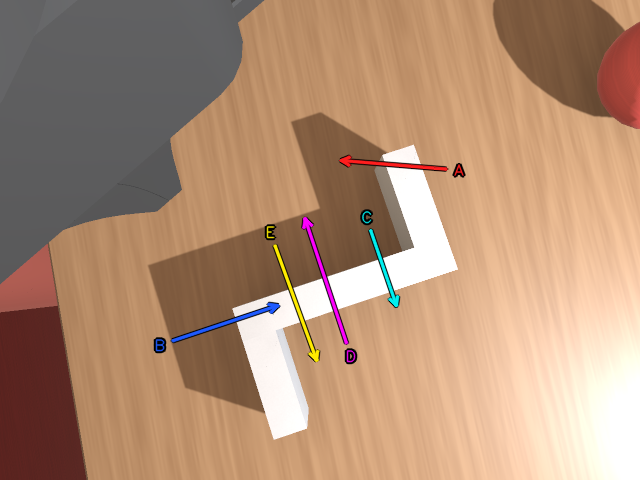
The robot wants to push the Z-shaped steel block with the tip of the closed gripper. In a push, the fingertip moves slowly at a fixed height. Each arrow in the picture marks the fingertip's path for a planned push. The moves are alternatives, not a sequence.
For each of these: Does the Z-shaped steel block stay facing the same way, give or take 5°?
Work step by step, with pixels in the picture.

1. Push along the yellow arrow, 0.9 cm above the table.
Center of mass: (343, 287)
Path: (275, 245) to (316, 359)
Looking along the push, its line passes 2.7 cm right of the center of mass.
Pushing on the right turns it counterclockwise.
Answer: No

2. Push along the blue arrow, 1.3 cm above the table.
Center of mass: (343, 287)
Path: (172, 340) to (277, 305)
Looking along the push, its line passes 0.2 cm left of the center of mass.
That leaves almost no lever to turn it.
Answer: Yes
